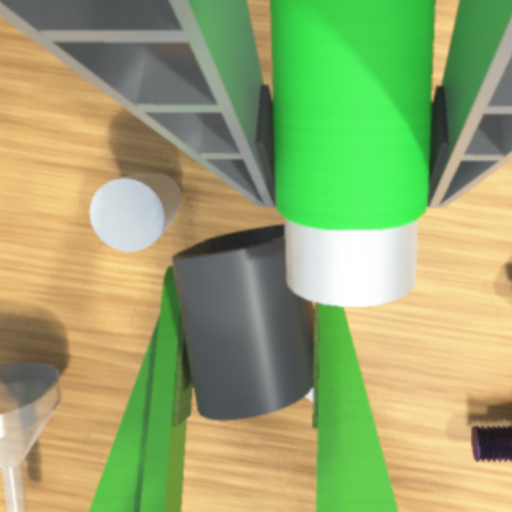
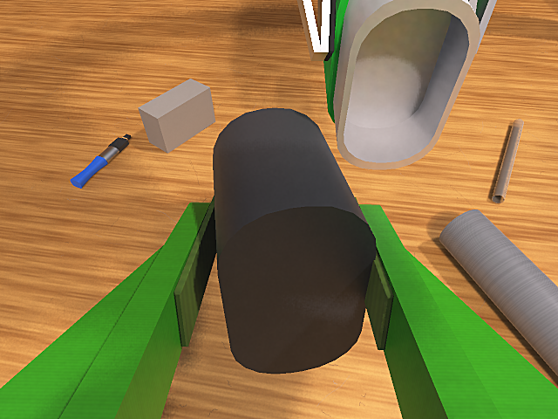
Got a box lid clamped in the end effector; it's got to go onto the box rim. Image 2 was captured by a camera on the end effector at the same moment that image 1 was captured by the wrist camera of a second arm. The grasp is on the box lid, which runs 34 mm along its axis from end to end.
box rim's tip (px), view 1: [351, 253]
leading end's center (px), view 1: [241, 237]
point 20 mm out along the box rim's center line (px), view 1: [350, 343]
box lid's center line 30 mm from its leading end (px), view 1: [262, 360]
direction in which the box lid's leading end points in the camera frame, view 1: [-0.17, -0.99, 0.00]
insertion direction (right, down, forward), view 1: [0.00, -0.97, -0.25]
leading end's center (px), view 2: [271, 194]
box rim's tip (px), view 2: [399, 99]
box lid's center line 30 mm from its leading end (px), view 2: [294, 289]
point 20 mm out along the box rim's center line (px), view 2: [418, 172]
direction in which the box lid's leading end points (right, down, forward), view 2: [-0.15, -0.62, 0.77]
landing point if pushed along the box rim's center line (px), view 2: [272, 174]
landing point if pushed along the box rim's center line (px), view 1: [240, 212]

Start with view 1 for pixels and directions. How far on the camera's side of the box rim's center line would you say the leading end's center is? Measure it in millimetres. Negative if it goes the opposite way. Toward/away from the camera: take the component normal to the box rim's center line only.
-26.3

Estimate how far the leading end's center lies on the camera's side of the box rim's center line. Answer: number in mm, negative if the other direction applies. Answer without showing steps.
-26.3

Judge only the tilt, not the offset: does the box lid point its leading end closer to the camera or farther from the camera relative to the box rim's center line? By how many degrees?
farther, 15°

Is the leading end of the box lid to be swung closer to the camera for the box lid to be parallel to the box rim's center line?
yes

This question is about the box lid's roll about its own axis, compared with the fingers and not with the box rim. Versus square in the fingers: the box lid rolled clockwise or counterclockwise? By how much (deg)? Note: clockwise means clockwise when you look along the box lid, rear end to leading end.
counterclockwise, 1°

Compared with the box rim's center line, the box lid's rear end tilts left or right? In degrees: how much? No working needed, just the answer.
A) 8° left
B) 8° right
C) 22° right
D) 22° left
B

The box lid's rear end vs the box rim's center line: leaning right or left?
right

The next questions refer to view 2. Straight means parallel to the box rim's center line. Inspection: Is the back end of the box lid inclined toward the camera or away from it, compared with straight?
The back end is inclined 13° toward the camera.

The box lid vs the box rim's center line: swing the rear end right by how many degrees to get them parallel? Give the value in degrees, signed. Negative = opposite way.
-12

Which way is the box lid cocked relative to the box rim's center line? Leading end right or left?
left
